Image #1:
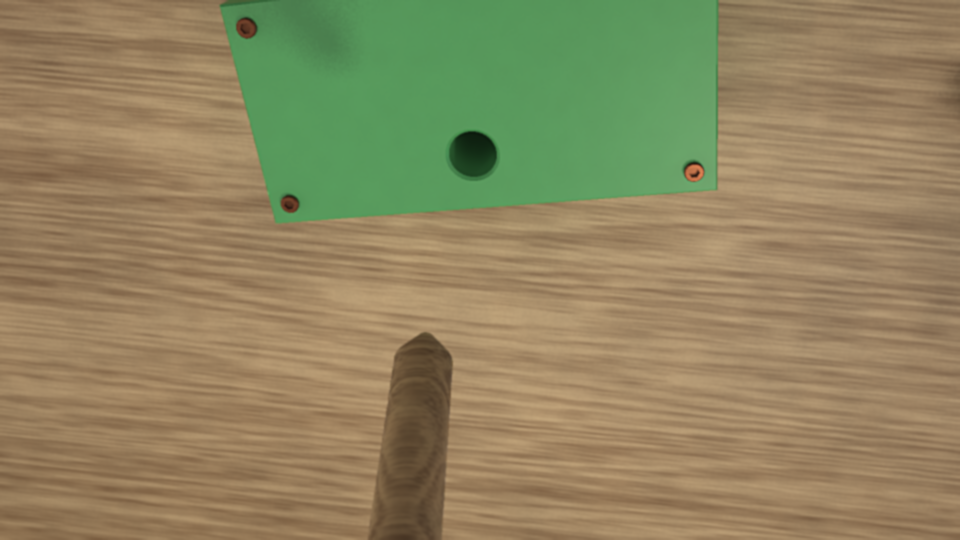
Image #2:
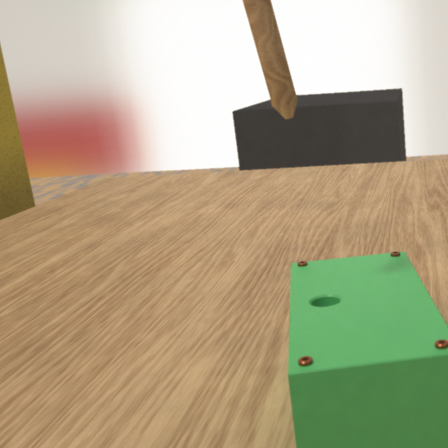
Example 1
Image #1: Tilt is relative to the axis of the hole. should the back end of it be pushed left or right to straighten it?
left

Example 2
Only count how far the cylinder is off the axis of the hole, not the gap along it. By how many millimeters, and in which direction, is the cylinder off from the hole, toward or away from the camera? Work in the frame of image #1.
6 mm away from the camera

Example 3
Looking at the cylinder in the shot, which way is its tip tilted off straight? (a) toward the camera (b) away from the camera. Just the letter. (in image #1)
a

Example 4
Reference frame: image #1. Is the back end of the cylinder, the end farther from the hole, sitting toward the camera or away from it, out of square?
Away from it

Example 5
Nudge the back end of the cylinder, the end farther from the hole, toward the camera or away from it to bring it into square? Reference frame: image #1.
Toward the camera
